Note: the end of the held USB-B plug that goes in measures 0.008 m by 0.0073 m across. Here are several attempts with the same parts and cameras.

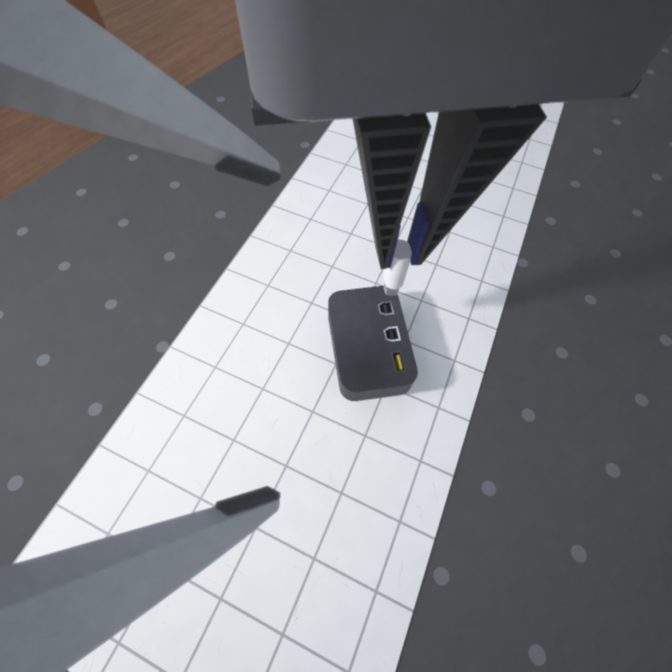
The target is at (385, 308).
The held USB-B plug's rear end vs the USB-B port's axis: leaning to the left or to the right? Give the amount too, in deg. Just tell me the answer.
0.0 deg

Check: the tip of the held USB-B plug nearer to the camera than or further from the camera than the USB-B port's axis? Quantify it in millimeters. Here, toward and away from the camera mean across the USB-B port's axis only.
0.0 mm

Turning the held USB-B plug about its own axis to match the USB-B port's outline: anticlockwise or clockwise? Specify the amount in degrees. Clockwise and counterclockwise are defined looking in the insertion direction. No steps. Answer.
0.0 deg

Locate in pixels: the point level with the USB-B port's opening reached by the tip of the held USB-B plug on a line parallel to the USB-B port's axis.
(385, 308)

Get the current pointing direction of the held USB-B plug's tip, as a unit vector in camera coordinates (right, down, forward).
[-0.02, 0.45, 0.89]

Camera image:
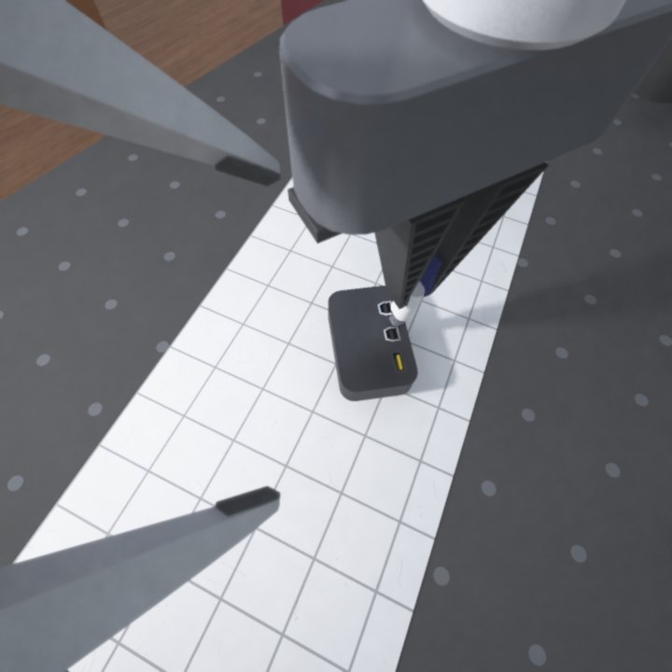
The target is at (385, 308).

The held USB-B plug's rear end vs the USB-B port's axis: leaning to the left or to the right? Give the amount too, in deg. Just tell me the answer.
Right, 6.1 deg

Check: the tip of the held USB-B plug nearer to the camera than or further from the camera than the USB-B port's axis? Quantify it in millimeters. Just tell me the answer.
Nearer, 8.1 mm

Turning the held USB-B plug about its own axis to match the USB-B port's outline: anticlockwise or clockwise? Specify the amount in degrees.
Clockwise, 15.2 deg

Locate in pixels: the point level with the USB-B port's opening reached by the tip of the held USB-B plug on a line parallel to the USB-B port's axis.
(395, 321)

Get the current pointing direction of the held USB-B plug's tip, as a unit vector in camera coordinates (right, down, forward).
[-0.13, 0.45, 0.88]

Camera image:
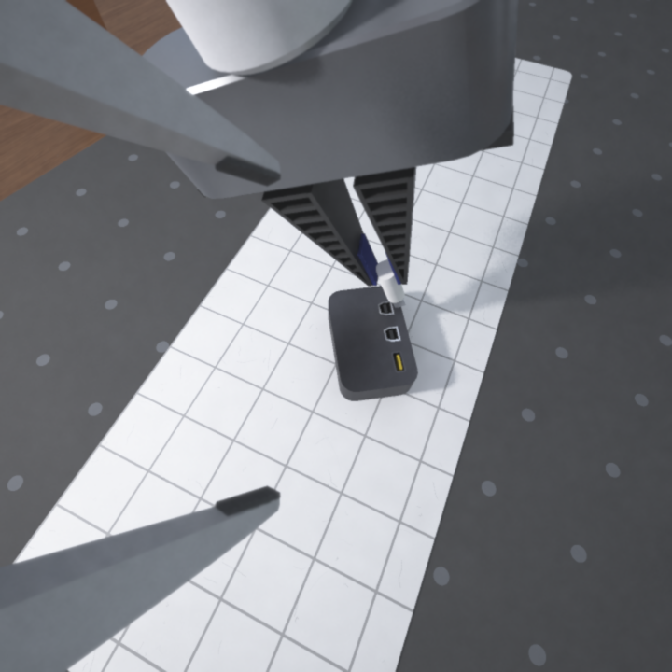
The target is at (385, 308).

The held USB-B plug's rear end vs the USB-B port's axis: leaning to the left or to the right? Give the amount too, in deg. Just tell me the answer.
Left, 19.8 deg

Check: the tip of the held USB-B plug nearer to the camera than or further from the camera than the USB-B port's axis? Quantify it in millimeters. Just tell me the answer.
Further, 5.4 mm

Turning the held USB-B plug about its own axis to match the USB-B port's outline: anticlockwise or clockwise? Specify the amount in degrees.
Clockwise, 2.7 deg

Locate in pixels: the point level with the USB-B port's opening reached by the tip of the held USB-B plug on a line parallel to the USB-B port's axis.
(398, 304)

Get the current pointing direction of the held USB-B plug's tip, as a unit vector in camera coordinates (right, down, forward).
[0.34, 0.40, 0.85]

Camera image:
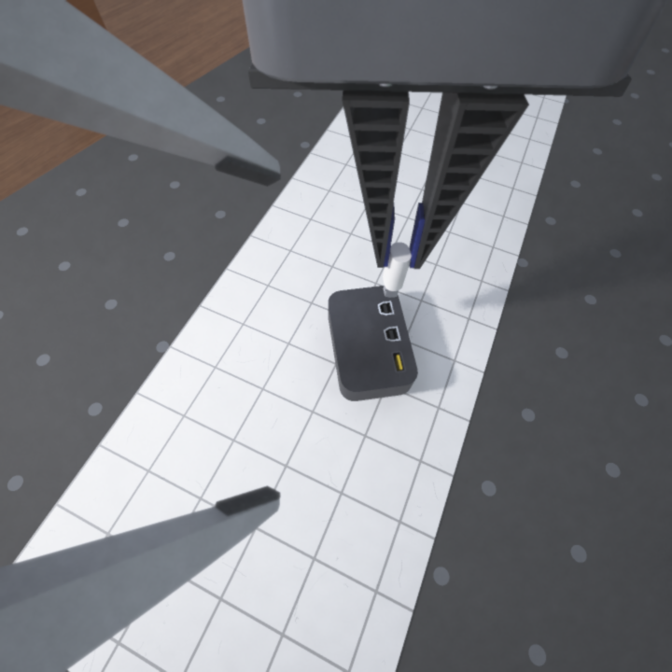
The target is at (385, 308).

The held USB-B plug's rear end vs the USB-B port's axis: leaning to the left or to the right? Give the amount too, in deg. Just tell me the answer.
Right, 0.2 deg

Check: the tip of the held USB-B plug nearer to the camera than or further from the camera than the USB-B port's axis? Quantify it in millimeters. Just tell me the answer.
Further, 0.2 mm

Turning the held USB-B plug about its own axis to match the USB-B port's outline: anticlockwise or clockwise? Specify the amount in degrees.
0.0 deg

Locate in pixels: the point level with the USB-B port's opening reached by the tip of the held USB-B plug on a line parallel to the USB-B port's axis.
(385, 308)

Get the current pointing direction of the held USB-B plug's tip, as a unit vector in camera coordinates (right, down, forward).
[-0.02, 0.45, 0.89]

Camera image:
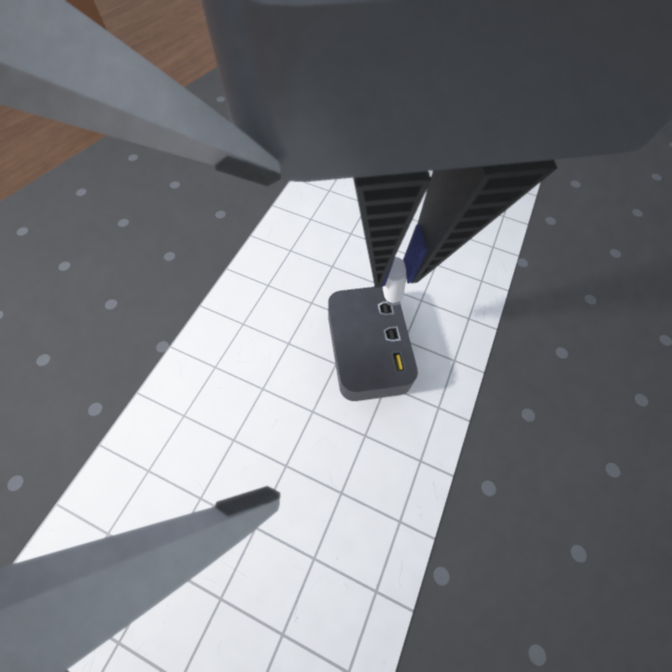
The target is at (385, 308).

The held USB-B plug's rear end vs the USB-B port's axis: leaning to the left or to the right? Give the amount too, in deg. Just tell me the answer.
Left, 4.7 deg

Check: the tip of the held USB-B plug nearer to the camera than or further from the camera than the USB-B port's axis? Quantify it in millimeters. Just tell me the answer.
Nearer, 7.2 mm

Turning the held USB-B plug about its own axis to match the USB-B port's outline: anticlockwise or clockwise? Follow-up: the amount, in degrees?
0.0 deg

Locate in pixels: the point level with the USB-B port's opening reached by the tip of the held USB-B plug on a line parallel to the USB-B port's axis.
(387, 318)

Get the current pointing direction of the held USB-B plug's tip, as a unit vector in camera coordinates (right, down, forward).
[0.11, 0.32, 0.94]

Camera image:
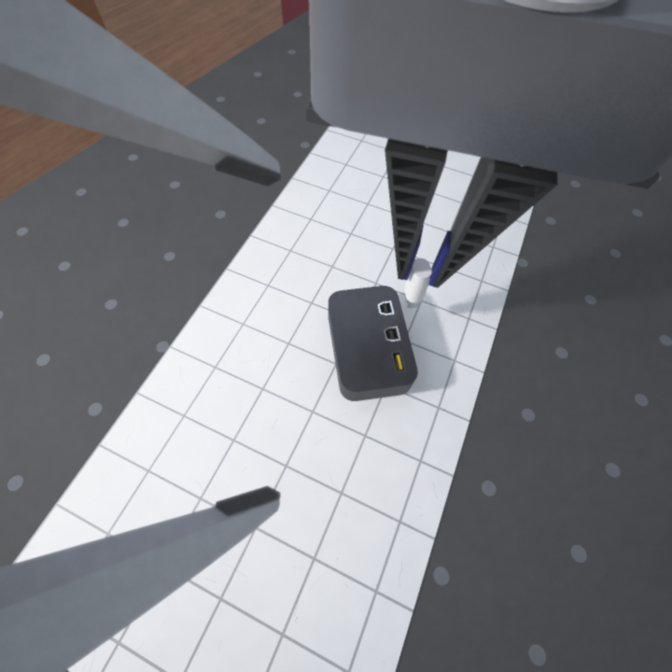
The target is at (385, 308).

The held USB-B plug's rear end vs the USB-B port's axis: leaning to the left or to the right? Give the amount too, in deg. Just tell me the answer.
Left, 1.8 deg

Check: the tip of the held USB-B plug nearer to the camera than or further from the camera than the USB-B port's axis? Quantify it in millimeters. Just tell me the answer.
Further, 7.0 mm

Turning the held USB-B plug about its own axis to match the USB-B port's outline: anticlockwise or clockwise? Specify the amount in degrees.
Clockwise, 0.3 deg

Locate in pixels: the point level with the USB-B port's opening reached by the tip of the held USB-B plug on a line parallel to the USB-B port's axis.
(409, 306)

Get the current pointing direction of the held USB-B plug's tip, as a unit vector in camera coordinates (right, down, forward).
[0.02, 0.44, 0.90]

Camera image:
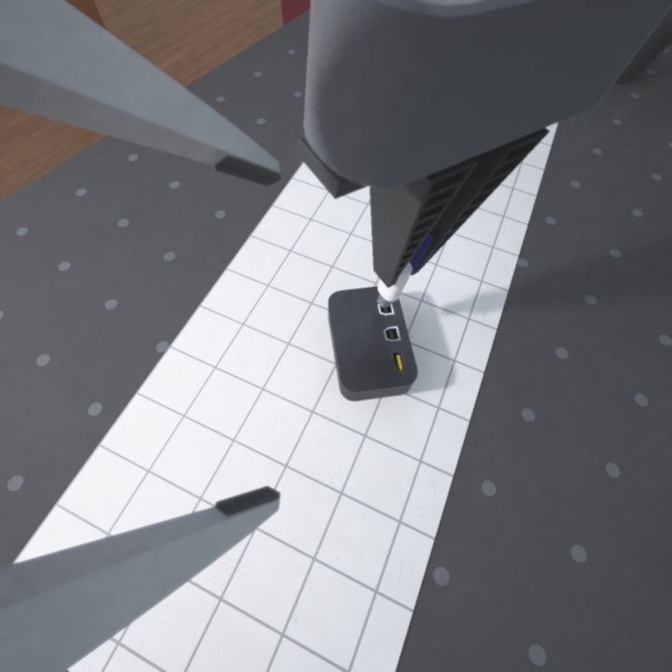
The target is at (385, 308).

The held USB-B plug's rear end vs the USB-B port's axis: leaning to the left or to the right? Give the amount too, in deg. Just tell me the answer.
Right, 6.1 deg

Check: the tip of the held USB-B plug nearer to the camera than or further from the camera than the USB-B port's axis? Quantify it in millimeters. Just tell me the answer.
Nearer, 3.2 mm

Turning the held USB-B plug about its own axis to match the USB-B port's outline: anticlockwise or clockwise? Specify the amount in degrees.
Clockwise, 25.6 deg

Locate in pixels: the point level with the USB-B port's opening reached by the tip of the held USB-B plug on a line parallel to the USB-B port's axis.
(381, 311)

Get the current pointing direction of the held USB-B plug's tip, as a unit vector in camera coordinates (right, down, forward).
[-0.13, 0.45, 0.88]

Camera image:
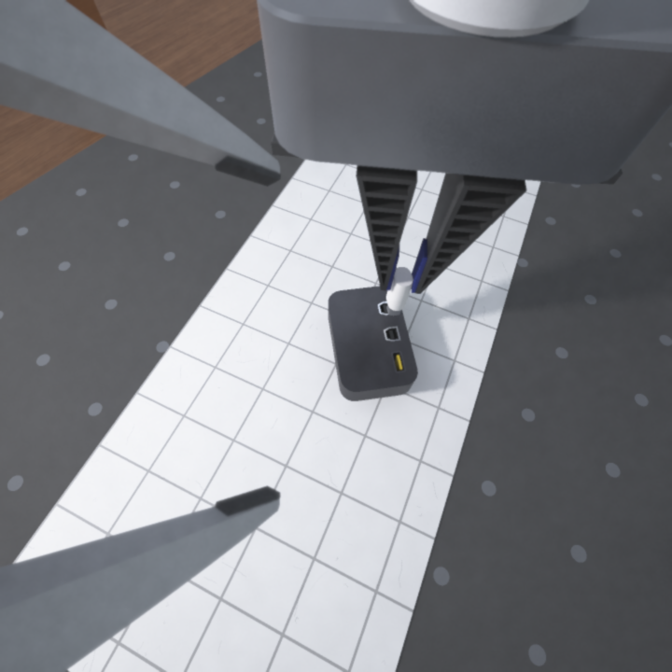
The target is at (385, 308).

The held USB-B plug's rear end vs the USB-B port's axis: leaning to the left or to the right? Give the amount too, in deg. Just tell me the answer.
0.0 deg

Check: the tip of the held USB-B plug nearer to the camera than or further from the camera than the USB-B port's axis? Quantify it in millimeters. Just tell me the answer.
Nearer, 0.4 mm

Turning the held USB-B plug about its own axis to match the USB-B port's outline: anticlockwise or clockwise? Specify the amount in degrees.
Clockwise, 1.3 deg

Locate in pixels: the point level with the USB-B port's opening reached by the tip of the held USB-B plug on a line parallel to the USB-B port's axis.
(392, 310)

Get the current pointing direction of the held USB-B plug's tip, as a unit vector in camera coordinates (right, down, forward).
[-0.02, 0.45, 0.89]
